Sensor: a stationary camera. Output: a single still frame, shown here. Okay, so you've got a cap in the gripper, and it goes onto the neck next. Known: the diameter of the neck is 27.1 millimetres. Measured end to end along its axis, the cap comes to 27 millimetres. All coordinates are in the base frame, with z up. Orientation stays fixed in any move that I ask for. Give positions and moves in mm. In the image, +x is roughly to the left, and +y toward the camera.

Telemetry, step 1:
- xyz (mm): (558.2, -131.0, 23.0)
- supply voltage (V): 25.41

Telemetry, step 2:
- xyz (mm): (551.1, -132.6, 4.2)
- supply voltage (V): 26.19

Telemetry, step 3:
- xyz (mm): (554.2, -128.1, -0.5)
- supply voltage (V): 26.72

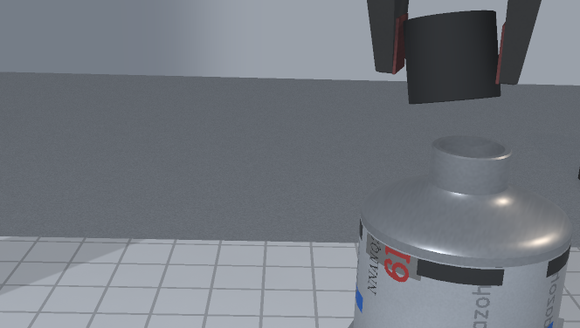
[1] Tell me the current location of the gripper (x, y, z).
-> (554.2, -128.1, -0.5)
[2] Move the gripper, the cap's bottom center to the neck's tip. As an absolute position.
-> (546.9, -128.1, -16.1)
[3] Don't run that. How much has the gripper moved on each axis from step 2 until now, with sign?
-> (3.1, 4.5, -4.7)
